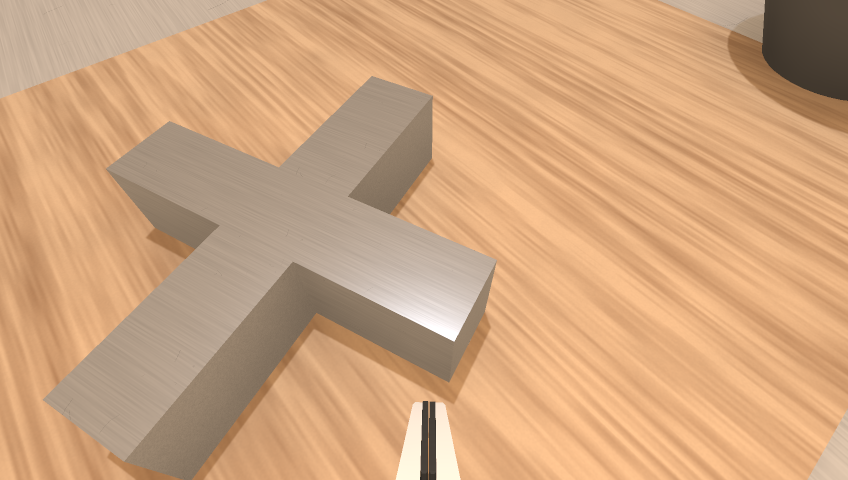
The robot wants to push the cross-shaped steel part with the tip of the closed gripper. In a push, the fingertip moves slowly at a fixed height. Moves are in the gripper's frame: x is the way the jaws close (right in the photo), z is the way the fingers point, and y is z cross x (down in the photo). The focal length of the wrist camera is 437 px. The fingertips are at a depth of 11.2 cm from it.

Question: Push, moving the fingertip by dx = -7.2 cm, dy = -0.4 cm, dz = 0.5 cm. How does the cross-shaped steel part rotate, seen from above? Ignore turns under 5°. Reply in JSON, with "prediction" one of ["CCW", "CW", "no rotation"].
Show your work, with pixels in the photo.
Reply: The push goes from (428, 410) to (159, 380).
In the photo, it goes mostly left.
The center of mass is at (297, 241).
The push's line passes below the center of mass.
Pushing left, below the center of mass, turns it clockwise.
Answer: {"prediction": "CW"}

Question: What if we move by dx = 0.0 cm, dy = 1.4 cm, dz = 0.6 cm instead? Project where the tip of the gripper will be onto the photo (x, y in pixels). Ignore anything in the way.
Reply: (428, 438)

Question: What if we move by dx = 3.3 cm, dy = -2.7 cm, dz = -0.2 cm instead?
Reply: (572, 319)
